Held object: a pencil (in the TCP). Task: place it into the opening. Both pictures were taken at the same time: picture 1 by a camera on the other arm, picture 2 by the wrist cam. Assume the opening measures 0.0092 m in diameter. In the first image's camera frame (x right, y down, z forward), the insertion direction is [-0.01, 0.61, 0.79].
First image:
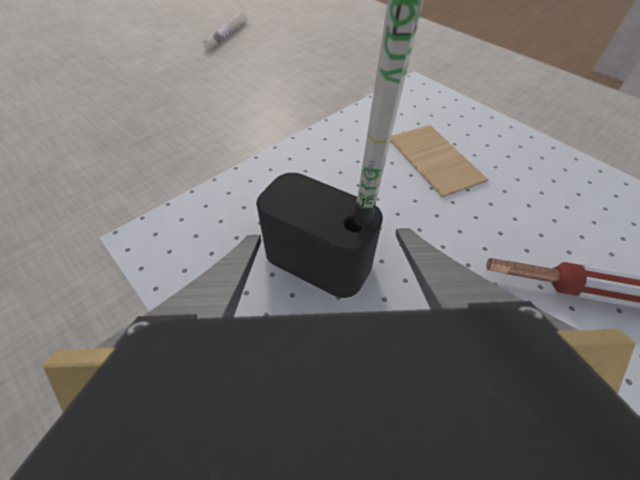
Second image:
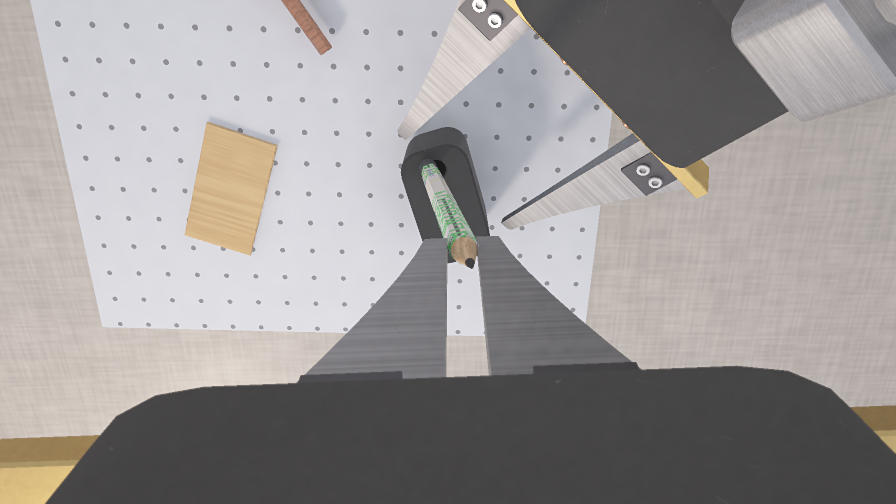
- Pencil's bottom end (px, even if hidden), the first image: (362, 220)
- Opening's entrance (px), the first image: (354, 223)
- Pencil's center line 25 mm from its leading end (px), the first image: (369, 186)
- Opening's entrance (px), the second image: (436, 169)
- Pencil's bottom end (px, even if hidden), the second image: (427, 167)
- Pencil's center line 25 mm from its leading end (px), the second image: (431, 176)
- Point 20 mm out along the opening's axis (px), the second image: (435, 181)
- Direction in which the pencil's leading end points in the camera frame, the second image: [-0.10, -0.29, 0.95]
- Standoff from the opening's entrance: 0.06 cm
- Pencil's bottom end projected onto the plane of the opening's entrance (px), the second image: (427, 166)
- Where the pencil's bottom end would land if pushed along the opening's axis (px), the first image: (362, 220)

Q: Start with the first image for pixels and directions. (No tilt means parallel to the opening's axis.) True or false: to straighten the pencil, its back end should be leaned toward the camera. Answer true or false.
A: false

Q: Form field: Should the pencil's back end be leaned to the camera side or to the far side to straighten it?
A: The back end should be leaned 8.3° to the far side.

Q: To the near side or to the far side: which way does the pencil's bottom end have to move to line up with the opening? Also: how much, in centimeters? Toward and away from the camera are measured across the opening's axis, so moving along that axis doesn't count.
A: Near side, 0.24 cm

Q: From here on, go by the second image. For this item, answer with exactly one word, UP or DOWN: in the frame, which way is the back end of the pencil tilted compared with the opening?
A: UP

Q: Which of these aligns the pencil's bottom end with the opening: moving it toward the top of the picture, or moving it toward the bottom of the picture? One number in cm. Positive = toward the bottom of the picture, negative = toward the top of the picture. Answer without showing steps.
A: 0.14
